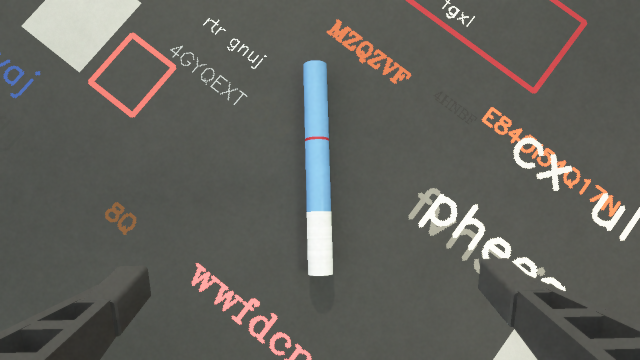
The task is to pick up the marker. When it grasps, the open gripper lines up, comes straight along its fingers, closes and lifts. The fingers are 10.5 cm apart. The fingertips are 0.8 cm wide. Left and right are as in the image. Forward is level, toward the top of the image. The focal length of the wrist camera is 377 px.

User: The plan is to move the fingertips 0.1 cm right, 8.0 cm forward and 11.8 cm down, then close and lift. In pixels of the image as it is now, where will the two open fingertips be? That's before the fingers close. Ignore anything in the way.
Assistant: [236, 127] and [397, 125]

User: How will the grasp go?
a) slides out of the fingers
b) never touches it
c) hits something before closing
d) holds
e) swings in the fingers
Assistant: a

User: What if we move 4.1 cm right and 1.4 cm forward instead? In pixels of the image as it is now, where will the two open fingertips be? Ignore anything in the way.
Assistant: [278, 235] and [599, 229]

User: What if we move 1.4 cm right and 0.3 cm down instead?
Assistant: [196, 279] and [516, 273]
